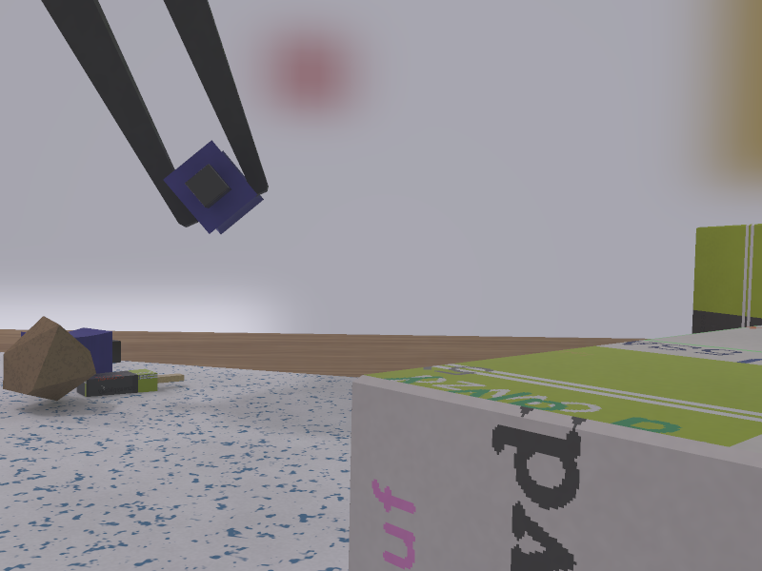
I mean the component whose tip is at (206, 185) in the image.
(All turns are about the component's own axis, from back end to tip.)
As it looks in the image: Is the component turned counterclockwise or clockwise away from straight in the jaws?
Counterclockwise

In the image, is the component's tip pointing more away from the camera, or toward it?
Toward

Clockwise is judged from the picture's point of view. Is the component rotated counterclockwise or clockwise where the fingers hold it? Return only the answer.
Counterclockwise
